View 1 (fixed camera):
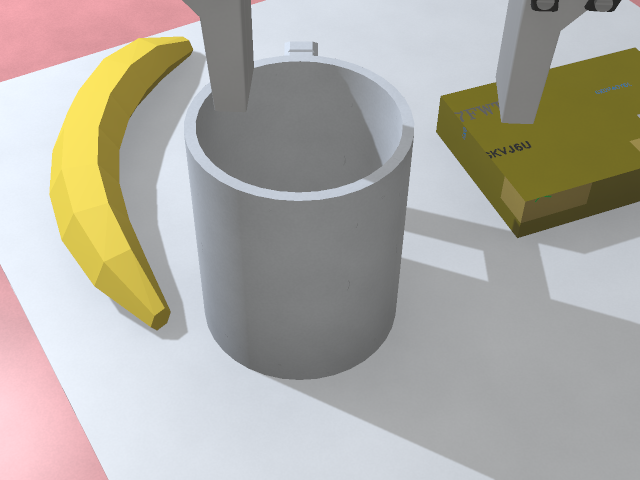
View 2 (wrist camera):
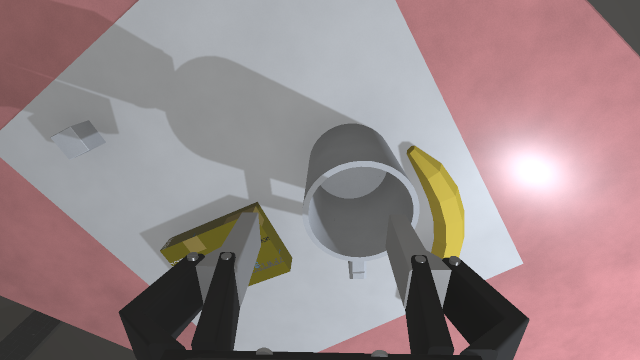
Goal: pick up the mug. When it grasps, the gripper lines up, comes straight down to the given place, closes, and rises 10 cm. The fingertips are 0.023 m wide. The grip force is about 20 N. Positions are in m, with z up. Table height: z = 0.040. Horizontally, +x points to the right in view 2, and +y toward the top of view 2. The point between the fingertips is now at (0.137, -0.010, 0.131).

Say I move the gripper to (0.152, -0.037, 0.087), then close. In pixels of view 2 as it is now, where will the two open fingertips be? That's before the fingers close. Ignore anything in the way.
(293, 227) and (392, 228)

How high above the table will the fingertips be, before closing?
0.047 m

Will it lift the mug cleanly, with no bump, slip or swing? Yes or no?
Yes
